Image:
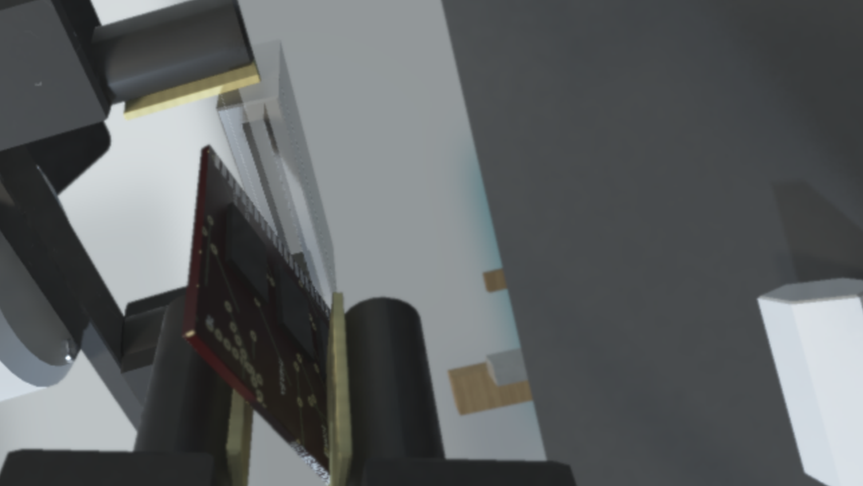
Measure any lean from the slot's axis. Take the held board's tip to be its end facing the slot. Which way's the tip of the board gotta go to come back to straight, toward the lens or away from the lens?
Toward
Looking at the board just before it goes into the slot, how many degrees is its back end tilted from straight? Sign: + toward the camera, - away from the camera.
+2°
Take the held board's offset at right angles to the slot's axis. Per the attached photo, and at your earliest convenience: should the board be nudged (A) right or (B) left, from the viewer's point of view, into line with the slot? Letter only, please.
A
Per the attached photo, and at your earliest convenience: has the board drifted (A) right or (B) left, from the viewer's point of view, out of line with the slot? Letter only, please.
B
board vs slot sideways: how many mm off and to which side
1.3 mm, left
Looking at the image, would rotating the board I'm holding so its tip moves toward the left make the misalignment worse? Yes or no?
Yes
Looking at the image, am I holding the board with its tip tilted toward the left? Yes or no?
Yes
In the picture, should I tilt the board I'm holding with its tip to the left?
No
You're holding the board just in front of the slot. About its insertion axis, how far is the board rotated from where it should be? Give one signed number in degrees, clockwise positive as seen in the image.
-15°
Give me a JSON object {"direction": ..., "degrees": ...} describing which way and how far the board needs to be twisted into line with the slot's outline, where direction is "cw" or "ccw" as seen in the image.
{"direction": "cw", "degrees": 15}
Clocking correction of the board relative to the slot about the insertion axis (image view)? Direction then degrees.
CW 15 deg
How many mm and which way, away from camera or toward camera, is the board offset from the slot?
5.2 mm toward the camera.
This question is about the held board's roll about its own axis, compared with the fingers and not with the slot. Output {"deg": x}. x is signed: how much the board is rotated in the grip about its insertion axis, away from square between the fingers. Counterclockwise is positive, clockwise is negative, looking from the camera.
{"deg": 30}
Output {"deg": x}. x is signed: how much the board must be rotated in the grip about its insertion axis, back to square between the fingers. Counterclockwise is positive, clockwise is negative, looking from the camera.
{"deg": -30}
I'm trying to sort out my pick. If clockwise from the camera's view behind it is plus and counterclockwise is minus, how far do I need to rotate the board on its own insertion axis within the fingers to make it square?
30°
